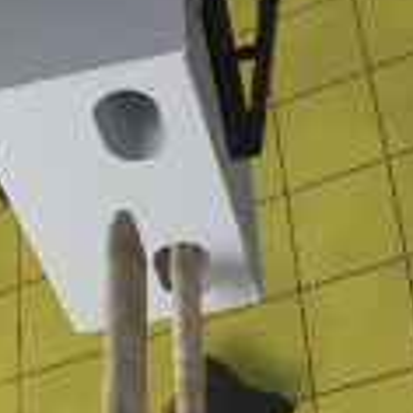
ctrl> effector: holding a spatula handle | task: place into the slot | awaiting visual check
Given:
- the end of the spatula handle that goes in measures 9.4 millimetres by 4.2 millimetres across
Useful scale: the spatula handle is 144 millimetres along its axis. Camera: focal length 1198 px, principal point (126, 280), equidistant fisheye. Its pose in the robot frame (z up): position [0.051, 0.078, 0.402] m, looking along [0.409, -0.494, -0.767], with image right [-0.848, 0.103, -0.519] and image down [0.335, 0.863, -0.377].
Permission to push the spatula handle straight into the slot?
Yes. It's lined up and straight, so slide it straight in.
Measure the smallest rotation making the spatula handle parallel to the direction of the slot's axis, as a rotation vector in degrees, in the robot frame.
[0, 0, 0]
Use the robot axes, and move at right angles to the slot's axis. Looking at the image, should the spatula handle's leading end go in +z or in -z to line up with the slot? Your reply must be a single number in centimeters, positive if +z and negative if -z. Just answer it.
-0.16
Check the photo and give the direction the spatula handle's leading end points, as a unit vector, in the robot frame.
[0.00, -0.98, -0.20]
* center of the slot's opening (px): (131, 126)
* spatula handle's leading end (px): (126, 223)
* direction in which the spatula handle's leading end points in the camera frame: [0.00, -0.77, 0.64]
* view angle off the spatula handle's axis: 47.9°
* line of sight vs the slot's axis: 43.2°
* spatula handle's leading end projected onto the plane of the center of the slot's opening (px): (126, 119)
